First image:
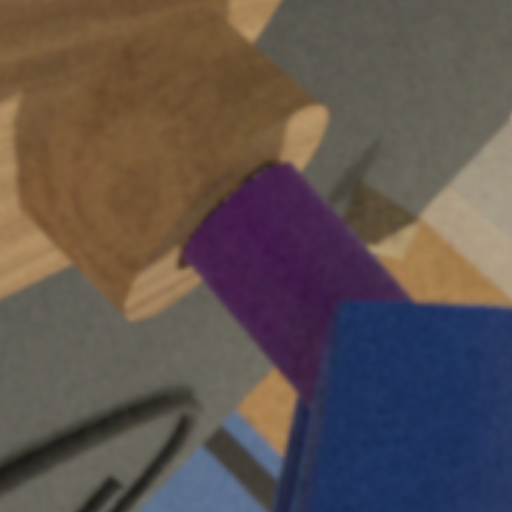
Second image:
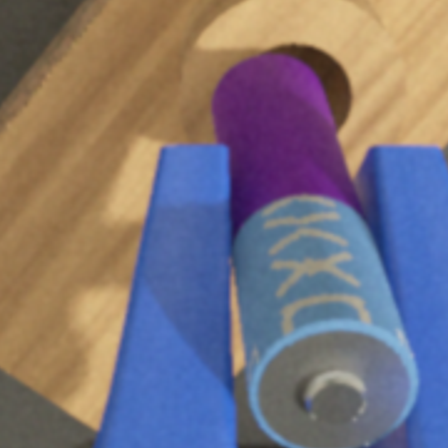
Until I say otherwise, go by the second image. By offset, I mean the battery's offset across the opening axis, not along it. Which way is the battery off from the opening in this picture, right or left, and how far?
Left, 3.3 mm
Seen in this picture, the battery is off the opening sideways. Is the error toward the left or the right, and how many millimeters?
Toward the left, 3.3 mm
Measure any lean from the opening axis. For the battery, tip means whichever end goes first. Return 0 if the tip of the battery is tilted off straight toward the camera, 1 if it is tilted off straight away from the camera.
0
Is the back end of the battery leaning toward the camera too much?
No
